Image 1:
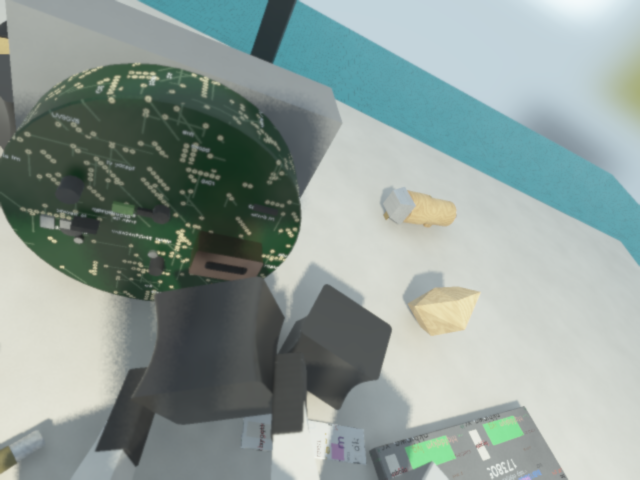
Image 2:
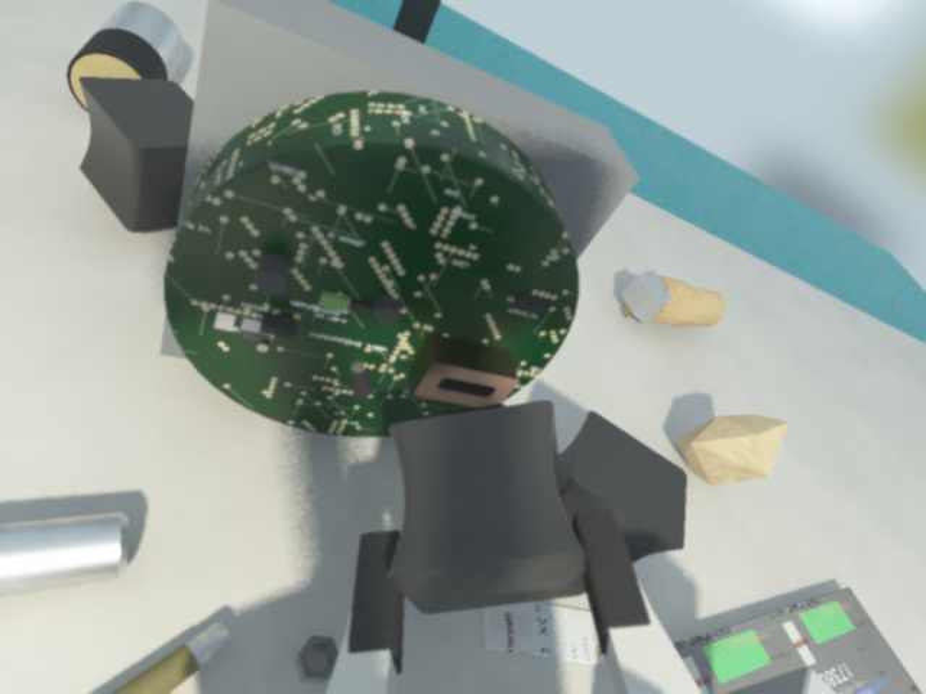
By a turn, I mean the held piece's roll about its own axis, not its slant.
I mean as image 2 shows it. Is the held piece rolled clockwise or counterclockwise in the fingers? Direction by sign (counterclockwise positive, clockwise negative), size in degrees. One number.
6
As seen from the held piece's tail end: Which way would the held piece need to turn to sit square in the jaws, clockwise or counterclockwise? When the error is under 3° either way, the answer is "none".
Clockwise
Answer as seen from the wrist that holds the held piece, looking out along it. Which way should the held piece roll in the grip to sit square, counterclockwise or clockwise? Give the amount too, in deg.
6° clockwise
